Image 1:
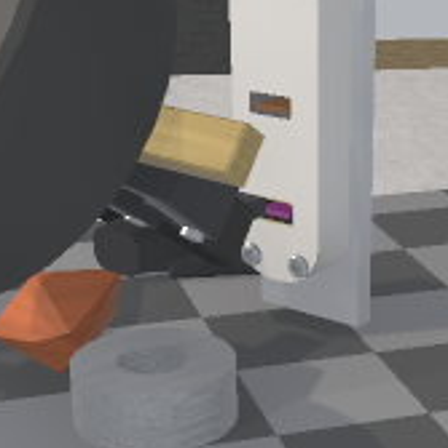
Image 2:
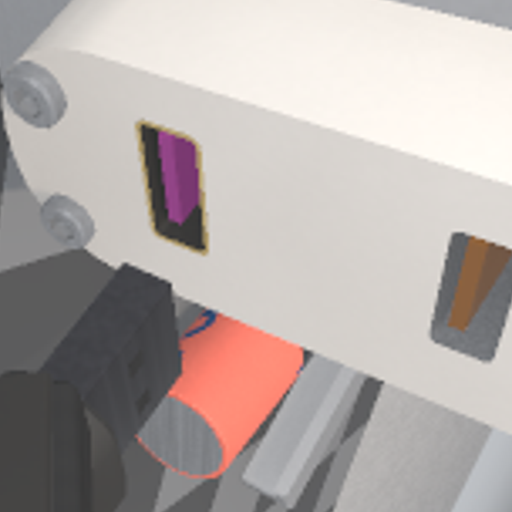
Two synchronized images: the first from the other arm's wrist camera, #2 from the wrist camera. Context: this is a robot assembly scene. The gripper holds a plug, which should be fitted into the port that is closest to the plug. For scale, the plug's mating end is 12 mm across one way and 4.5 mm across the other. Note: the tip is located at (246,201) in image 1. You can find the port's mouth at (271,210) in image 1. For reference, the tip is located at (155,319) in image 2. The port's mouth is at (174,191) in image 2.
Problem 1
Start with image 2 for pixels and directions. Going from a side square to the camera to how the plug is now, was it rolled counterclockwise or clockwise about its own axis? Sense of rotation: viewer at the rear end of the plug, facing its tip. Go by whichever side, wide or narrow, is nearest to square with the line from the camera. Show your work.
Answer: Across its tip, its midline runs from (132,308) to (179,329)
Square to the camera, that would run from (133,301) to (178,336)
So it's rolled about 26° counterclockwise
So: counterclockwise
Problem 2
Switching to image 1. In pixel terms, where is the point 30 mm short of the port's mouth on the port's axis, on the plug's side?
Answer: (189,241)
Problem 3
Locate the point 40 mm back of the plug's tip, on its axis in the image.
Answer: (128,247)
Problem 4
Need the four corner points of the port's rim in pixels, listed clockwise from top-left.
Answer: (251,195), (292,204), (292,225), (252,215)
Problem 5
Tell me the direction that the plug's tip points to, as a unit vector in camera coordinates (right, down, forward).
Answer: [0.59, -0.37, 0.72]
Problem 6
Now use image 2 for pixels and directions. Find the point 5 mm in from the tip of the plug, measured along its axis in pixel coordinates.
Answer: (121,364)
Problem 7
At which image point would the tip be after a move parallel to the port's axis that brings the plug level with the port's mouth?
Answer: (228,222)
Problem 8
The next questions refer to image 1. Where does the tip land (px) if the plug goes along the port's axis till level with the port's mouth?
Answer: (275,190)
